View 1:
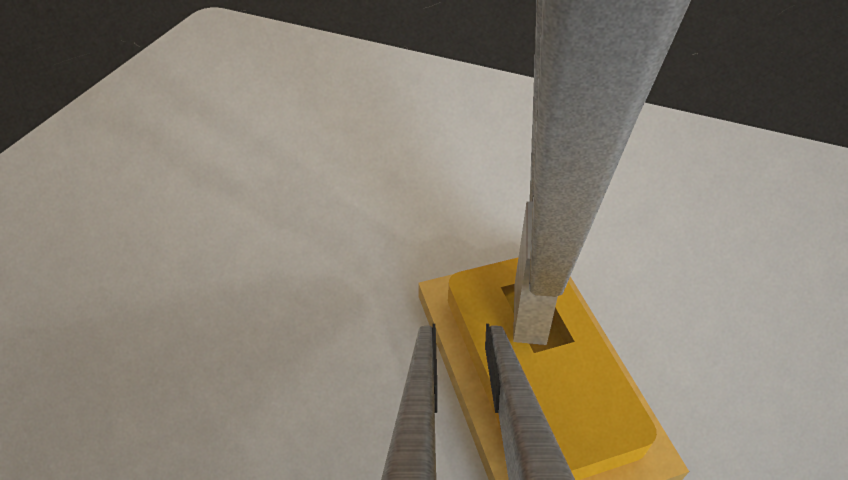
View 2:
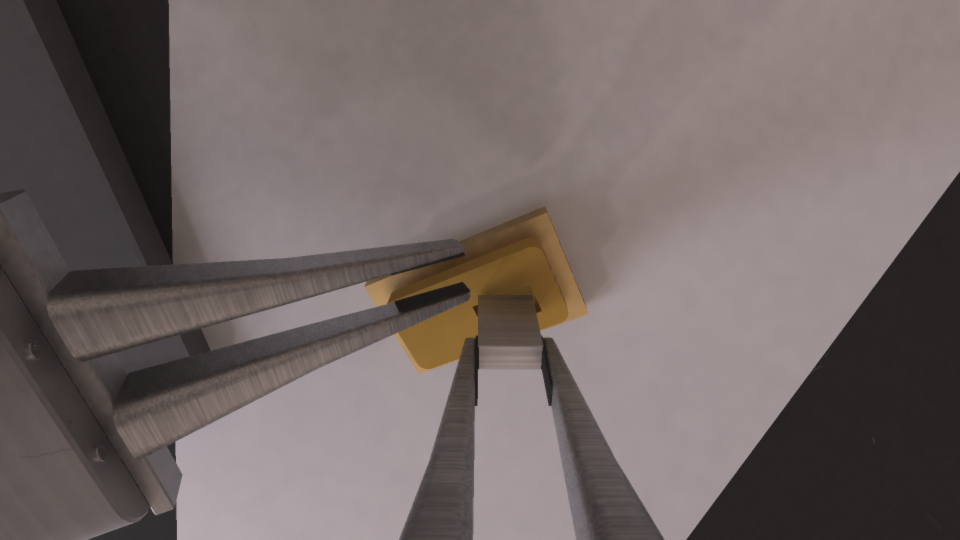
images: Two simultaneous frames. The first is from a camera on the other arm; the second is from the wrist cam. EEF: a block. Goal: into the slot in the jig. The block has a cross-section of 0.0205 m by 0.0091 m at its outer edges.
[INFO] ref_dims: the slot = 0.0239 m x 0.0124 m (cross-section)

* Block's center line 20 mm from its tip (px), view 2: (507, 333)
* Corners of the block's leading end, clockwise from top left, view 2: (478, 294), (532, 294), (531, 315), (478, 315)
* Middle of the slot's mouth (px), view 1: (536, 313)
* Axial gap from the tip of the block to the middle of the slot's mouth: 0.5 mm
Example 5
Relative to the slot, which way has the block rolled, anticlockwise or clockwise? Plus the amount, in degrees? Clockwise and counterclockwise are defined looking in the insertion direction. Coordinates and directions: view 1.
24 deg clockwise
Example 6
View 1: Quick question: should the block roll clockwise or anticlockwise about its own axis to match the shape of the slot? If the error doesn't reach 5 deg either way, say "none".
Anticlockwise
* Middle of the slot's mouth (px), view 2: (507, 308)
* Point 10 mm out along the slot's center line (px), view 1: (541, 292)
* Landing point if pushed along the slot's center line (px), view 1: (529, 315)
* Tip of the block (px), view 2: (505, 305)
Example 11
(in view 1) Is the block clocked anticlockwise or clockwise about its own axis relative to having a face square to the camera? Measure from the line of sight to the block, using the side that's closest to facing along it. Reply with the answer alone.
Anticlockwise
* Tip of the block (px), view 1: (529, 314)
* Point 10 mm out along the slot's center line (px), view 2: (507, 323)
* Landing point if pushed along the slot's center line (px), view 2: (505, 304)
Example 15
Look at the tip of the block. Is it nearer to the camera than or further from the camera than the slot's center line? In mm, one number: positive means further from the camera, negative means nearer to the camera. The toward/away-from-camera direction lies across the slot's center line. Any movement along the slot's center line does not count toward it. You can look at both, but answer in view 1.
-1.2
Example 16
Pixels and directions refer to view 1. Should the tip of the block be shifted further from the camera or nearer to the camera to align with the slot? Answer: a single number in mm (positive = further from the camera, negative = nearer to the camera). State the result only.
+1.2
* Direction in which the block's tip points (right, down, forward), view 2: [0.00, -0.42, 0.91]
